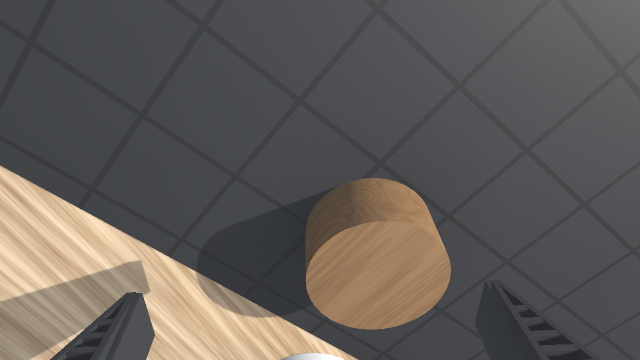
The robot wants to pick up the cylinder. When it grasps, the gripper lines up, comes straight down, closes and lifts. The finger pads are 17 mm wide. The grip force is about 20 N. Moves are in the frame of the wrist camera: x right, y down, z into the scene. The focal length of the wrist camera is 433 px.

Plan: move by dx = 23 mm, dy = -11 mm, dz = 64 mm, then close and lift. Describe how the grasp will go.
It's held firmly, and lifts cleanly.

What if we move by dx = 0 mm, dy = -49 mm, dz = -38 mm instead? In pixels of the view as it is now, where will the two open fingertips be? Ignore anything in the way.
(69, 117) and (552, 104)

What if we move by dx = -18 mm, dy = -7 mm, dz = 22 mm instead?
(120, 271) and (399, 262)

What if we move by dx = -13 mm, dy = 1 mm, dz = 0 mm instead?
(100, 318) and (431, 306)

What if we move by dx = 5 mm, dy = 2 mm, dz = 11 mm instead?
(180, 309) and (482, 299)

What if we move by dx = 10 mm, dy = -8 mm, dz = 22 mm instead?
(208, 269) and (486, 260)

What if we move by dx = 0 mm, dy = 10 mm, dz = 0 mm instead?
(149, 351) and (479, 339)
